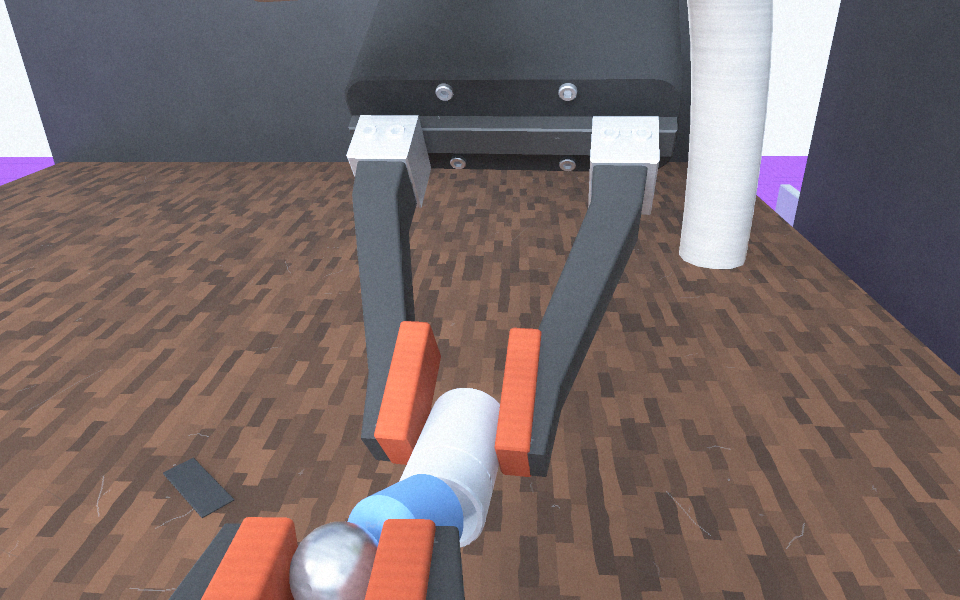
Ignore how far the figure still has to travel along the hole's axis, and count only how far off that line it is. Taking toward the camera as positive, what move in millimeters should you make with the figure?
-9.2 mm
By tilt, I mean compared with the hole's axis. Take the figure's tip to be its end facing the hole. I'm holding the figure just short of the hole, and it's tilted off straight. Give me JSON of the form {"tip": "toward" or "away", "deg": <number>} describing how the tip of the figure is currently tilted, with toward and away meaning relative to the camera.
{"tip": "away", "deg": 16}
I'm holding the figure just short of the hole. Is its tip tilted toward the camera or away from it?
Away from the camera.
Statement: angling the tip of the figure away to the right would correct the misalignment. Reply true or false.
false
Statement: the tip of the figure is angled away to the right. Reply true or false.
true
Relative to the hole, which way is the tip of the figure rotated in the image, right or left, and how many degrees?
Right, 21 degrees
